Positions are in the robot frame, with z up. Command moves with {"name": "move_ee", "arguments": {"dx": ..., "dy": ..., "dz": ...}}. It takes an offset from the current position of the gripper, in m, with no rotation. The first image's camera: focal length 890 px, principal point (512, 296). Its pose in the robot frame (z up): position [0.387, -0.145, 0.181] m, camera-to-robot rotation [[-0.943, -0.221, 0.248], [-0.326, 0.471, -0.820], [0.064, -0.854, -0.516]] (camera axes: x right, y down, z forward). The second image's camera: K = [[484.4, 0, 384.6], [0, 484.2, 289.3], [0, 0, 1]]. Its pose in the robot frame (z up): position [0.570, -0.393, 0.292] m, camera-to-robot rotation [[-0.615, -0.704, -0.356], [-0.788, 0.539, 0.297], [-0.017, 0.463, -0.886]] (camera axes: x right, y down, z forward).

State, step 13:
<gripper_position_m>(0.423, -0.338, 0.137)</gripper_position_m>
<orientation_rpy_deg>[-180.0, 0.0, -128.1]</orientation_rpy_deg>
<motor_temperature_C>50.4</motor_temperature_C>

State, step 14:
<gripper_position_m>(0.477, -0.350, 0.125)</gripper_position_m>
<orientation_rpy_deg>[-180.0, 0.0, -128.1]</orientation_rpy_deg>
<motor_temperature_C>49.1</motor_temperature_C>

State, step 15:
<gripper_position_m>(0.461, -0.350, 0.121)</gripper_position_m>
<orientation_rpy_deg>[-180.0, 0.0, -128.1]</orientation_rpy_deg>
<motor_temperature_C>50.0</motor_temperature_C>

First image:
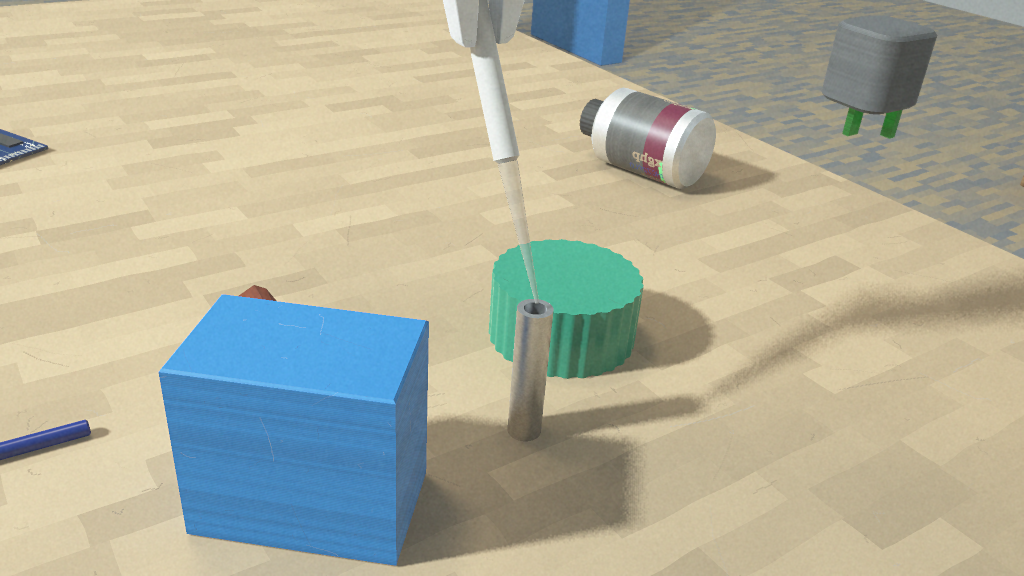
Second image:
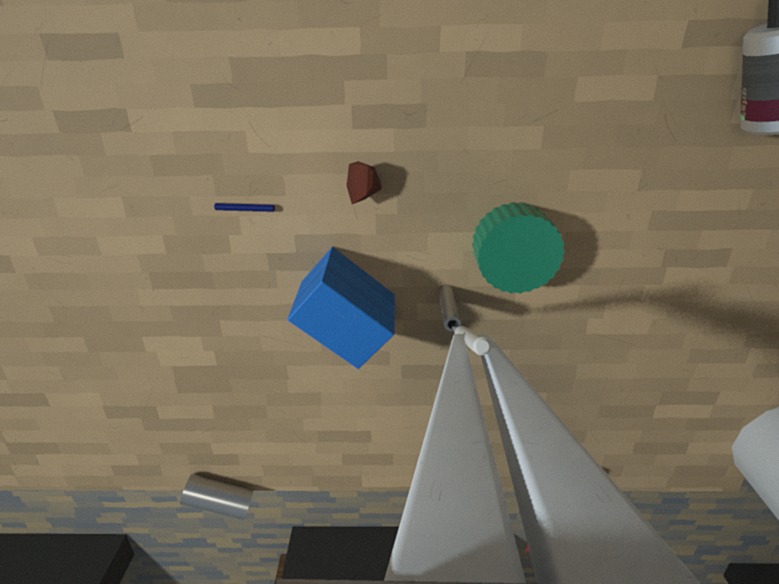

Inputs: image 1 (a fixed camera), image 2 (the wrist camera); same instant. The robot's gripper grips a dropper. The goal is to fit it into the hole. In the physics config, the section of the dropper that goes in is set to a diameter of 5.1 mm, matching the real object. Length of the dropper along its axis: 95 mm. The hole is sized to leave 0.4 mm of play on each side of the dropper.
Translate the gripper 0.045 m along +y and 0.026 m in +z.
{"name": "move_ee", "arguments": {"dx": 0.000, "dy": 0.045, "dz": 0.026}}
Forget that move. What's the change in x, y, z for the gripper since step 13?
(0.038, -0.012, -0.016)
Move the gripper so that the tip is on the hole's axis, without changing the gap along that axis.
{"name": "move_ee", "arguments": {"dx": 0.001, "dy": 0.000, "dz": 0.000}}
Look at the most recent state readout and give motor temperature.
50.0 C
